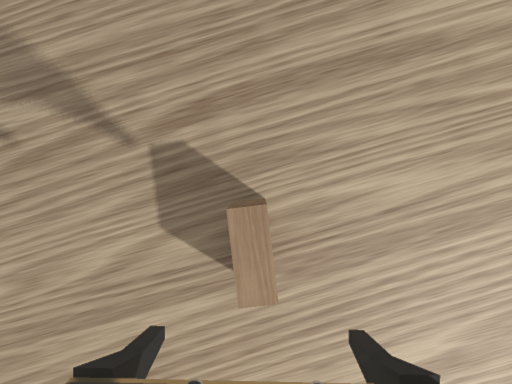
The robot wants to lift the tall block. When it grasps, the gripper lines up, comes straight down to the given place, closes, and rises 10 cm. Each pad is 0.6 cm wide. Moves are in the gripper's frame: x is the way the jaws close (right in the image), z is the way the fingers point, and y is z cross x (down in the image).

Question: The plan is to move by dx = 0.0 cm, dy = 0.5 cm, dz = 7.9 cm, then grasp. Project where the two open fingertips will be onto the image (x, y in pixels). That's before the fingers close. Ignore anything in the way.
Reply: (194, 290) and (319, 292)

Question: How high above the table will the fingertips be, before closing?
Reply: 9.0 cm

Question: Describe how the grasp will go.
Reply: The fingers miss it, and close on air.
